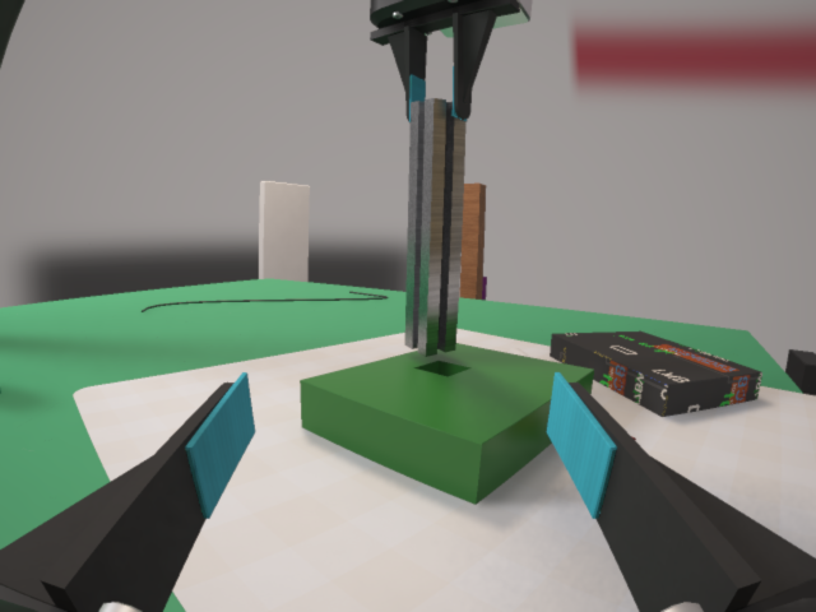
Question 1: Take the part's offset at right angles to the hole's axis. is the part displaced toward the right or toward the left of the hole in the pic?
toward the left
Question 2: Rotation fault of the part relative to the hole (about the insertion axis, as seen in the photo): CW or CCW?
CW
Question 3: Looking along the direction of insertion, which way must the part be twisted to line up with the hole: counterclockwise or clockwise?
counterclockwise
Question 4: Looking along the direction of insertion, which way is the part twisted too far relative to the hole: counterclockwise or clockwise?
clockwise
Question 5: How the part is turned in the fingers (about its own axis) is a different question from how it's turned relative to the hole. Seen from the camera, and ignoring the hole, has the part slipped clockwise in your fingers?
Yes
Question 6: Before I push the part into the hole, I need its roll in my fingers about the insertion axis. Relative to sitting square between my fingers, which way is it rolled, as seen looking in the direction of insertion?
Clockwise
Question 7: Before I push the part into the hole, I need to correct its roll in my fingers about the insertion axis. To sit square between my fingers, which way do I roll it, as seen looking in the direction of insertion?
Counterclockwise
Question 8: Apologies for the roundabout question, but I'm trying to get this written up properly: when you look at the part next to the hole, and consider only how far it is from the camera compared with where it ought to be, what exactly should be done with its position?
Move it closer to the camera
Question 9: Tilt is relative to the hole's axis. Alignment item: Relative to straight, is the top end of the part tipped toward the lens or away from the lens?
The top end is tipped 7° toward the lens.
